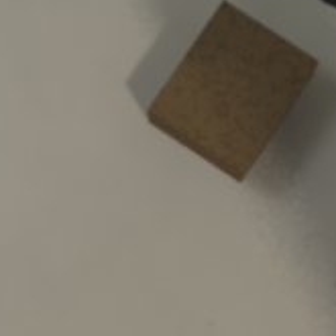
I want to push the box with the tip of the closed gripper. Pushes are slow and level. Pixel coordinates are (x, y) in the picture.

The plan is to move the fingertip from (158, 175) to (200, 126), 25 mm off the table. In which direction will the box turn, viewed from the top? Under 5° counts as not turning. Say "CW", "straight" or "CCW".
straight
